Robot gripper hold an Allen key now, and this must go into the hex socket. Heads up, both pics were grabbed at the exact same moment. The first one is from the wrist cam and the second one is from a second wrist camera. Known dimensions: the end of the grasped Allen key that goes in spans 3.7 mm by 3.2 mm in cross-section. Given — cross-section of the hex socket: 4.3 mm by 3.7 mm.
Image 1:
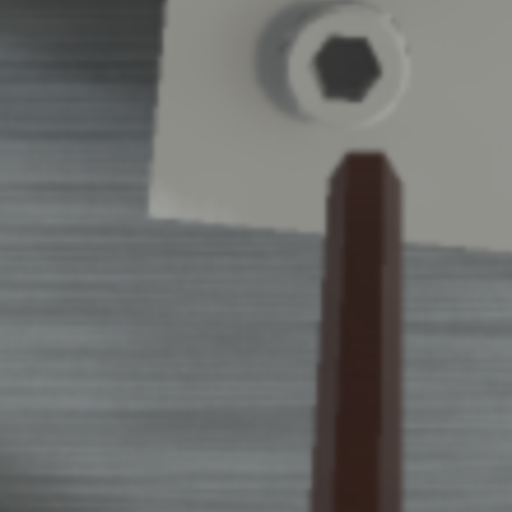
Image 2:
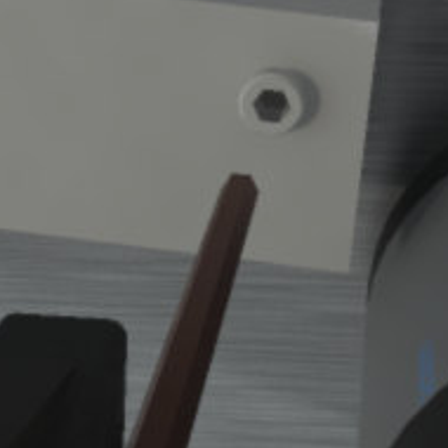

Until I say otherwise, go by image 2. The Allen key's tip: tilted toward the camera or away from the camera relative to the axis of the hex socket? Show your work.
If it were straight, the Allen key would be seen about 24° from end-on
It's seen about 15° from end-on
Its back end leans 24 - 15 = 9° toward the camera, so its tip points away from the camera
Answer: Away

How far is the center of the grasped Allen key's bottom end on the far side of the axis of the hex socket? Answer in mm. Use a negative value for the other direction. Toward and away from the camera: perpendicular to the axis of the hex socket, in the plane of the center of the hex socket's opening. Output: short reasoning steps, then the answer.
Tip at (240, 189), hex socket at (271, 106)
Gap along the axis ≈ 24.9 mm
Pushed straight in, it lands at (262, 97)
Its miss has a component of 6.4 px toward the camera
Scale that way ≈ 8.59 px/mm
Offset = 6.4 / 8.59 = 0.7 mm
Answer: -0.7
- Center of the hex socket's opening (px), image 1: (345, 68)
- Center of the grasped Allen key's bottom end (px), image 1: (364, 179)
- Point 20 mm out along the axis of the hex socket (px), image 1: (344, 140)
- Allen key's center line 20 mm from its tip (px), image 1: (360, 342)
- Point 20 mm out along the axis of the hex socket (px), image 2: (255, 179)
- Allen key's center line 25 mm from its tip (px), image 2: (214, 268)
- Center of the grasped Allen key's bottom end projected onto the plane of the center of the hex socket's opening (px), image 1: (362, 85)
